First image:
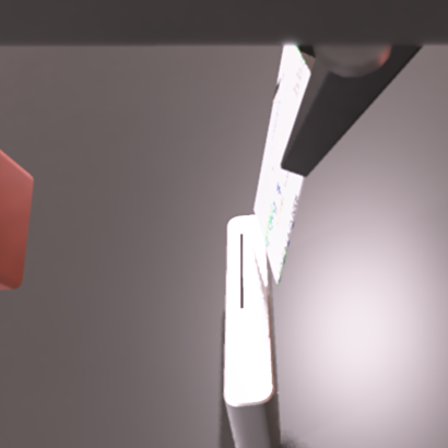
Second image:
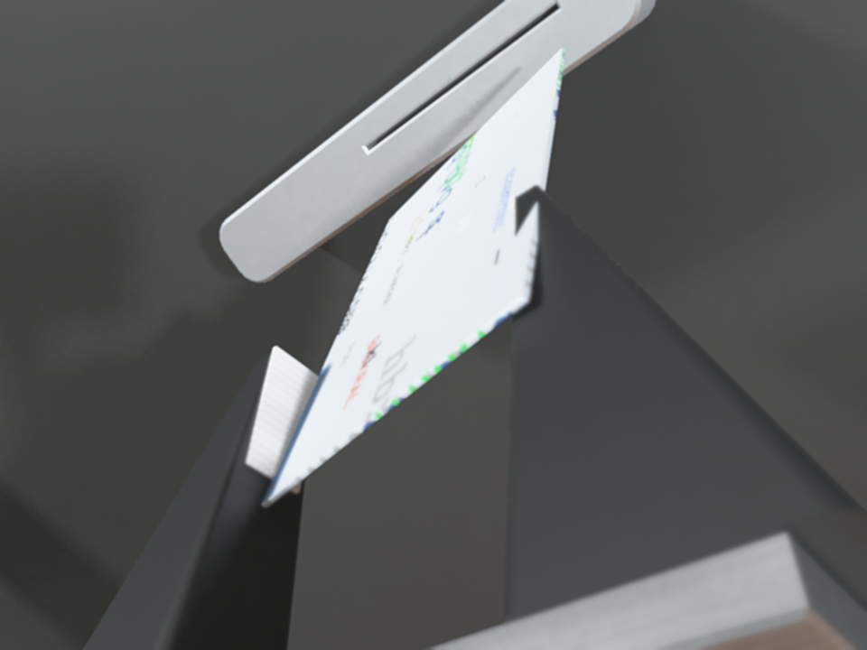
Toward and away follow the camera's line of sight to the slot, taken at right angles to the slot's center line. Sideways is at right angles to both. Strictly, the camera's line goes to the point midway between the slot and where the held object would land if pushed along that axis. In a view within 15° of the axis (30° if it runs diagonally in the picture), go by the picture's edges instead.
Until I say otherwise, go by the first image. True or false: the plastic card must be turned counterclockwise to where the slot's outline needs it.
False
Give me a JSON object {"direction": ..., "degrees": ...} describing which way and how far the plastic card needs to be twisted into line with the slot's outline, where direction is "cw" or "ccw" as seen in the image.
{"direction": "cw", "degrees": 10}
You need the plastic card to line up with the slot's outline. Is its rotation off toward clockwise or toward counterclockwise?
It's off toward counterclockwise.
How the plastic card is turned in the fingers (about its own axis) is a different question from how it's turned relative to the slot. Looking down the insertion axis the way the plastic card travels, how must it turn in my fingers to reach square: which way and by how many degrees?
Clockwise, 10 degrees
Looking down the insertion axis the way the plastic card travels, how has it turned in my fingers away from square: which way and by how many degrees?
Counterclockwise, 10 degrees
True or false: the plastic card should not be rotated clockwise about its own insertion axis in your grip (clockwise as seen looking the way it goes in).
False
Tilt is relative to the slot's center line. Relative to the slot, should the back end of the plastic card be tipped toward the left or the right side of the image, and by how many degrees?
Toward the left side, 15 degrees
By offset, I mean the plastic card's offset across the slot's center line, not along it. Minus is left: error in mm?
12 mm
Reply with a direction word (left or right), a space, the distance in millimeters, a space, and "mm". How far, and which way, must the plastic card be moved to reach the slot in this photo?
left 12 mm
